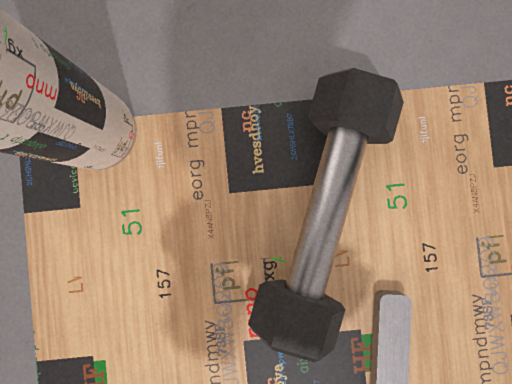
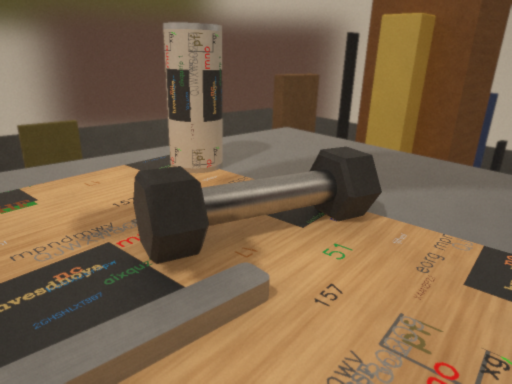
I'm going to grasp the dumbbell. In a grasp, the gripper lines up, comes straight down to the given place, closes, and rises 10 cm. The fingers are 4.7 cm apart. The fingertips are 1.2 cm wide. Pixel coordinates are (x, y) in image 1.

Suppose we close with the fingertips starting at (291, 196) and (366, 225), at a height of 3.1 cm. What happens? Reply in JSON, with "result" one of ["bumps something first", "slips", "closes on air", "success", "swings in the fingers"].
{"result": "slips"}
